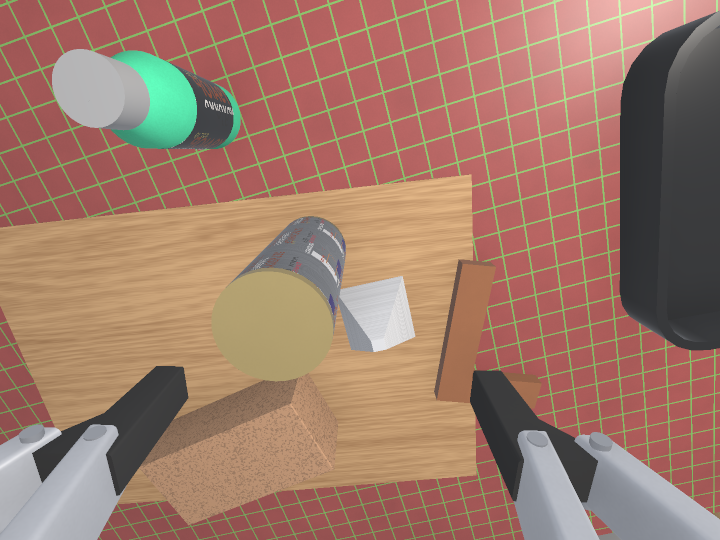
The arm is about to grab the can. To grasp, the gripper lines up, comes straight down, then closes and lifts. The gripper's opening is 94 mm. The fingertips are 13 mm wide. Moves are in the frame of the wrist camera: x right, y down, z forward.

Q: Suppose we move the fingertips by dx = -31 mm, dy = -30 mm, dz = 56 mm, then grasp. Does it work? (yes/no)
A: yes

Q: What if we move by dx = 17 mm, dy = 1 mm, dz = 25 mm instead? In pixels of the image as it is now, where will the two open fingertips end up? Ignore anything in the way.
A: (259, 365) and (496, 368)

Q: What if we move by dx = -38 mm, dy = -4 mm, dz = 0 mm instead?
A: (71, 369) and (356, 373)
